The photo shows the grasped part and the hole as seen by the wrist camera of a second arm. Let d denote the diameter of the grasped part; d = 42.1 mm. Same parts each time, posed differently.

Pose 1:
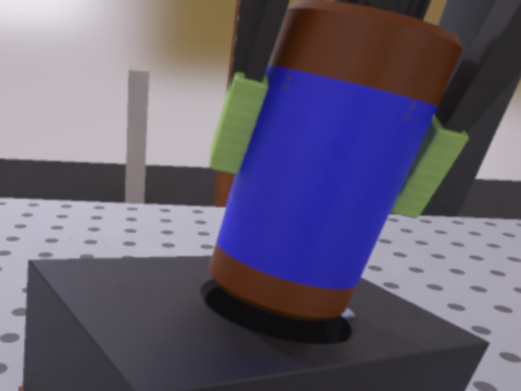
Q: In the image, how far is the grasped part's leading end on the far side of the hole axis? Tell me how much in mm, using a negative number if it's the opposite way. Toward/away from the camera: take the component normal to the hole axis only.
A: 0.5

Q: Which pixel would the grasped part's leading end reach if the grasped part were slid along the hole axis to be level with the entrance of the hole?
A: [271, 303]

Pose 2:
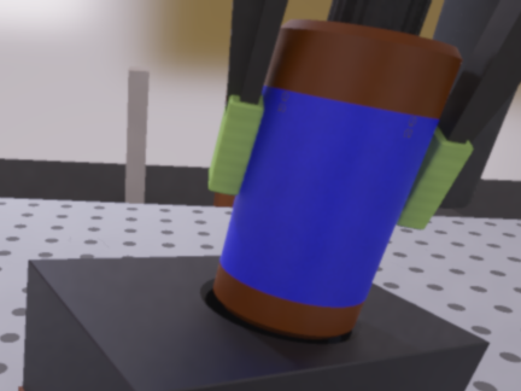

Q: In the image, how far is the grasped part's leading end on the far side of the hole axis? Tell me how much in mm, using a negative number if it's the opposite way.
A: -2.8

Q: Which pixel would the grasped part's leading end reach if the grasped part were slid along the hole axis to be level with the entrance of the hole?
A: [280, 309]

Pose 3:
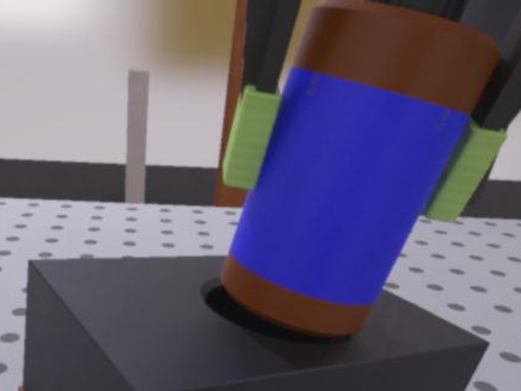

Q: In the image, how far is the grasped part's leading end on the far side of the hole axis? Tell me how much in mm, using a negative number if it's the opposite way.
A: -6.4

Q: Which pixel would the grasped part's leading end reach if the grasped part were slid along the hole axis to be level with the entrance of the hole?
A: [284, 315]

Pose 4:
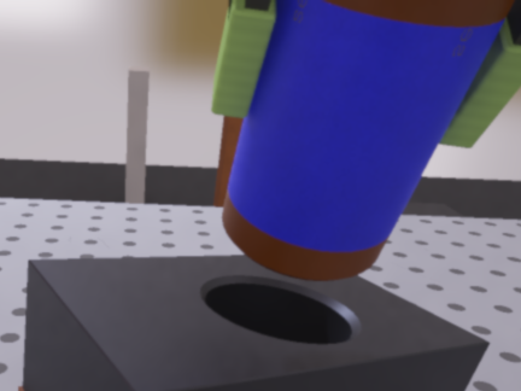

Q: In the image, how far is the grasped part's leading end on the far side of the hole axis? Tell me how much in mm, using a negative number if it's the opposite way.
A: -8.5

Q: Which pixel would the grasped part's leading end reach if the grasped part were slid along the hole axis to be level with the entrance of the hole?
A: [274, 315]

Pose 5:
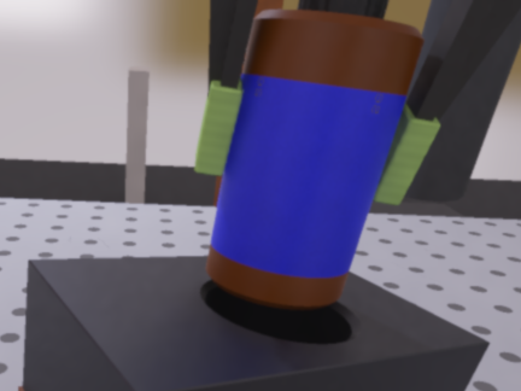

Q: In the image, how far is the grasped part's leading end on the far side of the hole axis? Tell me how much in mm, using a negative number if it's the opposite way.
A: 7.9

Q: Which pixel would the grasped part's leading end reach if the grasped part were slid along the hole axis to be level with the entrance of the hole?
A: [268, 293]

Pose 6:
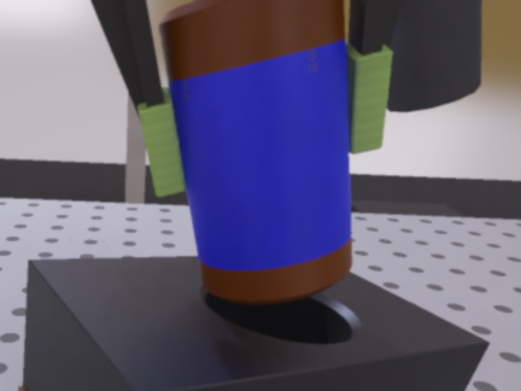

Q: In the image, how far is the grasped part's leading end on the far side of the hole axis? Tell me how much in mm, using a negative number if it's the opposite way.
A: -2.4

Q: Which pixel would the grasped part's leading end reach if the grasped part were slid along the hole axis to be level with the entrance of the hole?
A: [267, 305]

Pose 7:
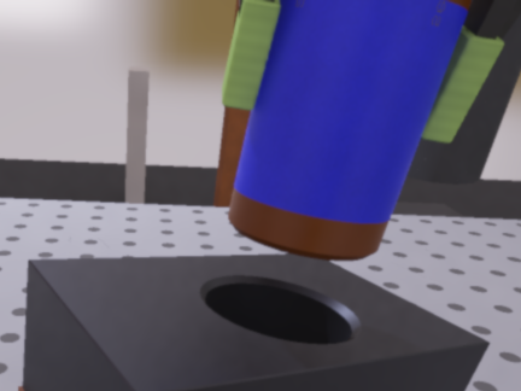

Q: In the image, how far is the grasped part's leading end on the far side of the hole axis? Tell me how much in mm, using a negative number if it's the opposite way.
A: 0.0

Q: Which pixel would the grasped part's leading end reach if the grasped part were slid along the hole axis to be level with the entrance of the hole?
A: [279, 305]

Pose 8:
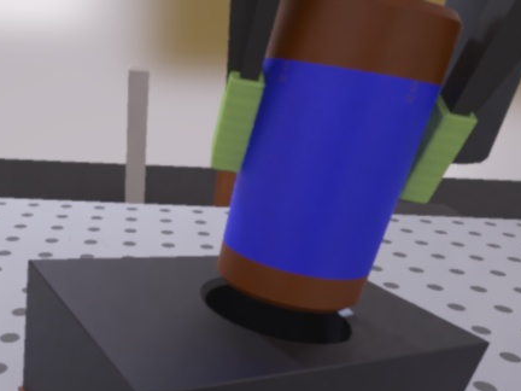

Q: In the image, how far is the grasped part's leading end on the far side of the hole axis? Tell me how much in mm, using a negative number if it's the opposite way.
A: -0.1

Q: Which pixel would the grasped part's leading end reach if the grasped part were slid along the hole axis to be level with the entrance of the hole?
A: [279, 305]
